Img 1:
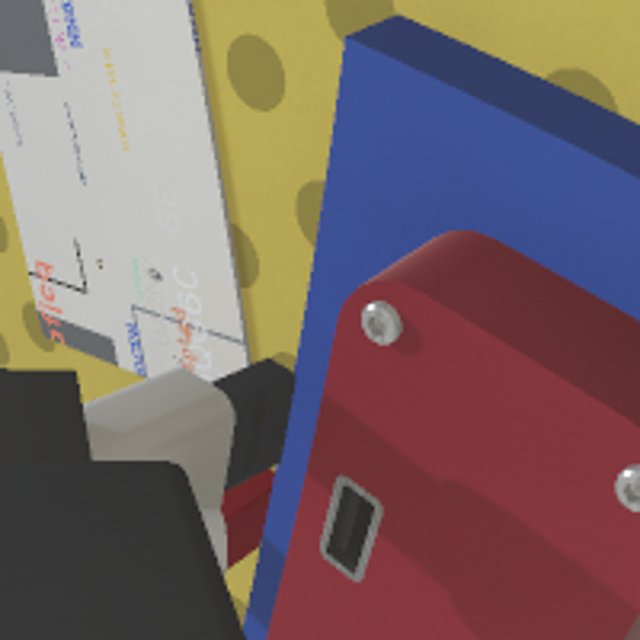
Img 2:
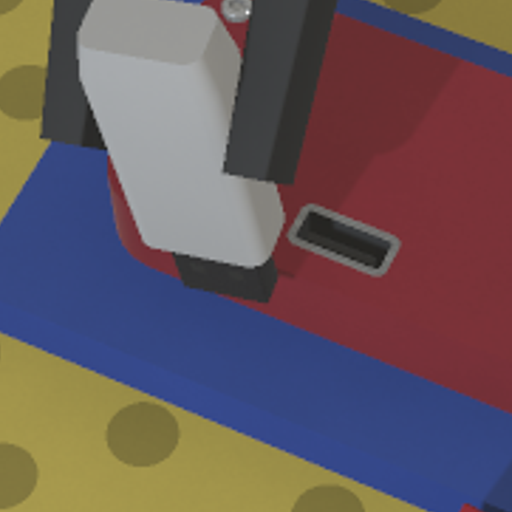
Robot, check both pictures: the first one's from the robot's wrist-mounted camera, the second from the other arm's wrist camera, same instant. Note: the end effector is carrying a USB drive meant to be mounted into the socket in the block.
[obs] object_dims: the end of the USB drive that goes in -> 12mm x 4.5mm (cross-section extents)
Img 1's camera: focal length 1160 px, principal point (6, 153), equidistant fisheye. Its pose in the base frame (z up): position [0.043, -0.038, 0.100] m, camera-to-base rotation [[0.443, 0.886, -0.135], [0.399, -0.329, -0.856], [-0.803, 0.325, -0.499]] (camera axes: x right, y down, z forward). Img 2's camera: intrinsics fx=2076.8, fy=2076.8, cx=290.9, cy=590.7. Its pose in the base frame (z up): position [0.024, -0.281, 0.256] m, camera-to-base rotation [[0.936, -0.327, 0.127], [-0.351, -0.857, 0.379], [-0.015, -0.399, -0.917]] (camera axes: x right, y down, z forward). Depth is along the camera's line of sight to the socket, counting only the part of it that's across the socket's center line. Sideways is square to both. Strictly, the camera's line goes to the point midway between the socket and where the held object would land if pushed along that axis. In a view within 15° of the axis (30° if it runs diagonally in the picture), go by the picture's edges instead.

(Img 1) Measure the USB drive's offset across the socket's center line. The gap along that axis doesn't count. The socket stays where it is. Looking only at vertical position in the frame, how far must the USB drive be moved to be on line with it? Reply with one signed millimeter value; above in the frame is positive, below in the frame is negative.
-16 mm
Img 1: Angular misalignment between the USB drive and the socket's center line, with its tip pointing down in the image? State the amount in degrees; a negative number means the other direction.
5.5
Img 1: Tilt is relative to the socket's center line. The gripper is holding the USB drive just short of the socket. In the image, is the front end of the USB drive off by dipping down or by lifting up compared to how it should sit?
down
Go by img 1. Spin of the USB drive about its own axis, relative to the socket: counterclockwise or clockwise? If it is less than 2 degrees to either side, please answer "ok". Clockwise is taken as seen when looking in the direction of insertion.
Counterclockwise
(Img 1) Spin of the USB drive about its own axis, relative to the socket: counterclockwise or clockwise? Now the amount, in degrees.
6.5 degrees counterclockwise
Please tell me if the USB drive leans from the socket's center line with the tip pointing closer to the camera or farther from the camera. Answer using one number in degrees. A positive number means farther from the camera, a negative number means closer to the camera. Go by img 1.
6.5
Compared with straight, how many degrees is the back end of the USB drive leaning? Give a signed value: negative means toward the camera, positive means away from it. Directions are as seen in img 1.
-6.5°
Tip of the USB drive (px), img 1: (275, 410)
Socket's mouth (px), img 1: (350, 530)
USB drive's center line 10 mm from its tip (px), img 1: (211, 440)
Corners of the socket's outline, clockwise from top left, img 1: (344, 482), (376, 506), (355, 575), (325, 552)
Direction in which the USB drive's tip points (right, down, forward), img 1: [0.82, -0.19, 0.55]
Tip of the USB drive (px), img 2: (231, 282)
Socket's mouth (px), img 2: (343, 240)
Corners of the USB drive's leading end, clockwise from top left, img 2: (194, 259), (279, 276), (268, 305), (183, 287)
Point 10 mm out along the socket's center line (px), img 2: (344, 196)
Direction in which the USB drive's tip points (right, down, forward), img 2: [0.16, 0.42, 0.89]
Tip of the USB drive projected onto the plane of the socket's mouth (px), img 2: (231, 286)
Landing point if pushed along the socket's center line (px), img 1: (281, 406)
